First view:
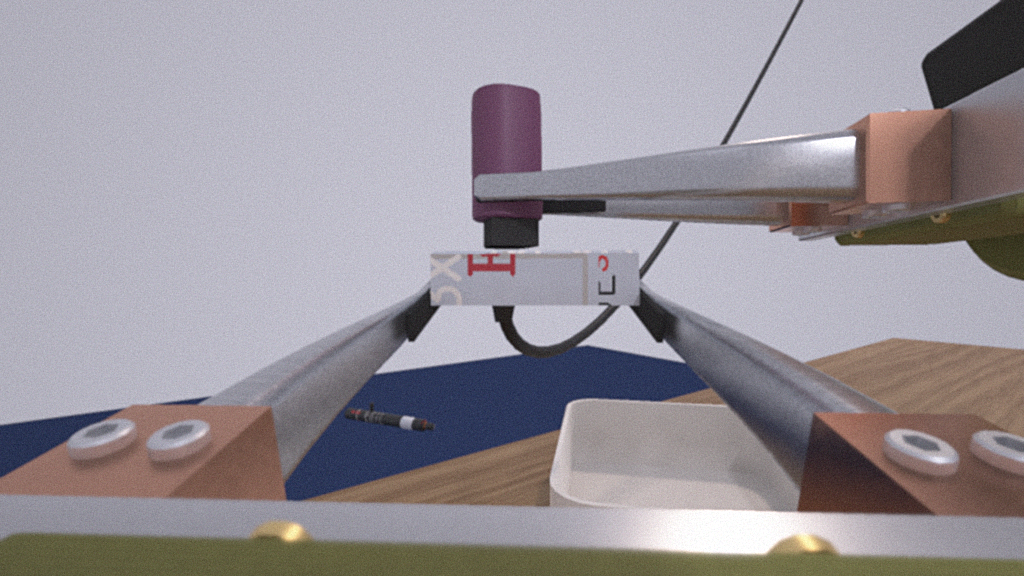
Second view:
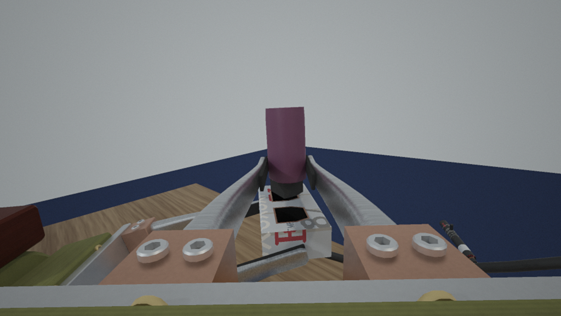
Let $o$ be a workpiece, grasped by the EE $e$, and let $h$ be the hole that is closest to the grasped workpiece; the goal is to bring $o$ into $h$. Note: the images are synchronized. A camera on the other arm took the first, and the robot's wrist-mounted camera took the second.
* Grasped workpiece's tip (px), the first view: (507, 247)
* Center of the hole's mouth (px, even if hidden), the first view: (503, 254)
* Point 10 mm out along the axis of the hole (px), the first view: (503, 223)
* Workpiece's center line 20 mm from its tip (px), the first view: (507, 187)
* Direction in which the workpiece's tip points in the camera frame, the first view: [0.01, 1.00, 0.01]
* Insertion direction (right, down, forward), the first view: [0.00, 1.00, 0.00]
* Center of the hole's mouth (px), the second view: (284, 195)
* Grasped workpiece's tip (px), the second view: (287, 192)
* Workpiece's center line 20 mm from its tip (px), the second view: (286, 159)
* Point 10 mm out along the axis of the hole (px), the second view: (283, 179)
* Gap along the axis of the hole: 2.3 mm
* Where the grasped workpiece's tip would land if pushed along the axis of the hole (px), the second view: (287, 195)
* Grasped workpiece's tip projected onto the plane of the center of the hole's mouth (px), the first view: (507, 254)
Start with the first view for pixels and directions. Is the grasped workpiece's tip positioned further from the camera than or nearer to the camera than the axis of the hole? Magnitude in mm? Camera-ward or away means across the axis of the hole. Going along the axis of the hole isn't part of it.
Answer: 2.0 mm further
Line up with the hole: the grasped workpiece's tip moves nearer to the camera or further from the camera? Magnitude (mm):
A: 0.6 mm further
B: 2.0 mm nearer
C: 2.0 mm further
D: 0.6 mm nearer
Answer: B
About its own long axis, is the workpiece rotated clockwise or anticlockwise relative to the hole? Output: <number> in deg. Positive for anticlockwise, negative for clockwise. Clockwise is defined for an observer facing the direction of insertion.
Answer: 24
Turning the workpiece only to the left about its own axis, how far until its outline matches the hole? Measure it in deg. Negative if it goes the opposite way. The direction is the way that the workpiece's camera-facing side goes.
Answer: 24
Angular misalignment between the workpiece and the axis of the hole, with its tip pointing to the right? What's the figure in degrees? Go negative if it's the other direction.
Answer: 0
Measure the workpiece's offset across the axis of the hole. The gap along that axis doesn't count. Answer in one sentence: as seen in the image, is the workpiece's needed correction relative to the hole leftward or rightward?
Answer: Its needed correction is leftward.
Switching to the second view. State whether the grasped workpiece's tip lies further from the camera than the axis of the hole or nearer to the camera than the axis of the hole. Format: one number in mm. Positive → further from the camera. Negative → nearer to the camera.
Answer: -1.1
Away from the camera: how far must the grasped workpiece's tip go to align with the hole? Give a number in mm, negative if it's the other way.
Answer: 1.1
